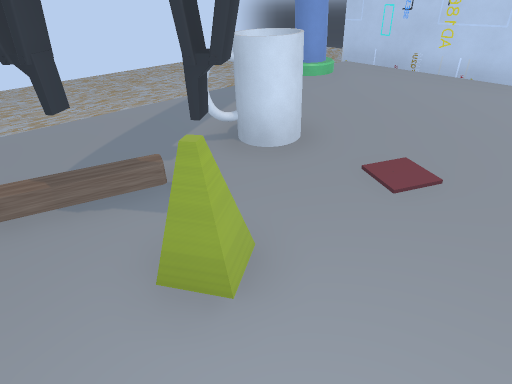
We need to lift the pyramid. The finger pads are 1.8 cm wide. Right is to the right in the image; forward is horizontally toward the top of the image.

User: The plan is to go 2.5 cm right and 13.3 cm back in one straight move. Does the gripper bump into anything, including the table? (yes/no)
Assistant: yes
